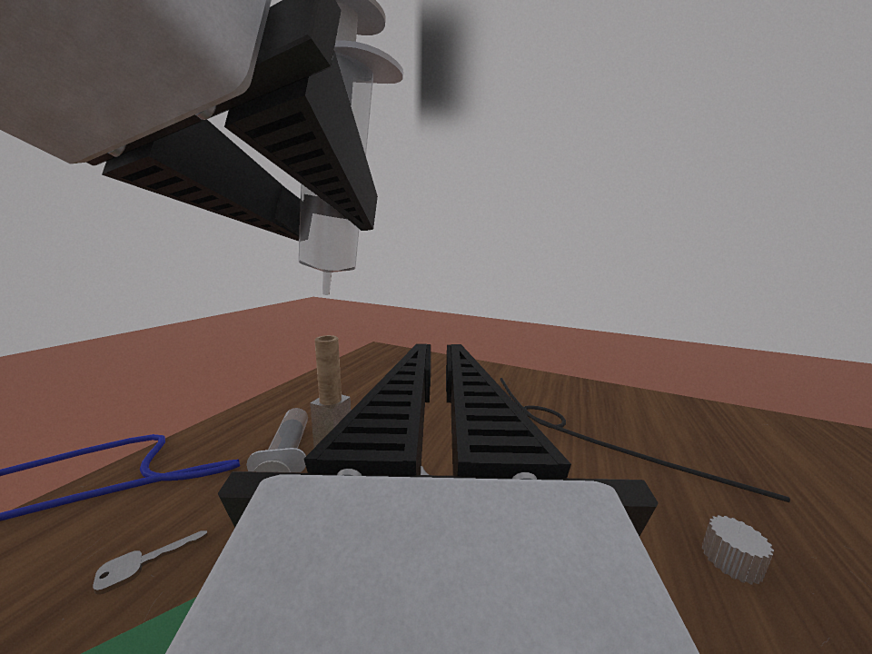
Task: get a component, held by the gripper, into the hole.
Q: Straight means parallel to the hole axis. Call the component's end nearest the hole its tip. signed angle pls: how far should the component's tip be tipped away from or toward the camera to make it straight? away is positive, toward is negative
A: -7°

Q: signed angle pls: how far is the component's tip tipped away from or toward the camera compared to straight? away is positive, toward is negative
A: +7°

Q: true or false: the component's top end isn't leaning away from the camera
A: true

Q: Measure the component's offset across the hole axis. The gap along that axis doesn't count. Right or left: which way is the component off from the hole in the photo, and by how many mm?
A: Right, 1.0 mm

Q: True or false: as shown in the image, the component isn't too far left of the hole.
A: True

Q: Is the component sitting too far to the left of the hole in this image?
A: No

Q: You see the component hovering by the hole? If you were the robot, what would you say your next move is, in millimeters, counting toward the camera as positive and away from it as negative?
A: -5.0 mm

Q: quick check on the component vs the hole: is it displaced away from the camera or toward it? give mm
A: toward the camera, 5.0 mm

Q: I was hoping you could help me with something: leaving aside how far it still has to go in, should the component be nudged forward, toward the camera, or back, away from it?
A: back

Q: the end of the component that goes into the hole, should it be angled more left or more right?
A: right

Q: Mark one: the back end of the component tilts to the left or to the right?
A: right

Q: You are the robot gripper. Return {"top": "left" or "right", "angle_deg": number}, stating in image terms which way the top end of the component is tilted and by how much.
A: {"top": "right", "angle_deg": 7}
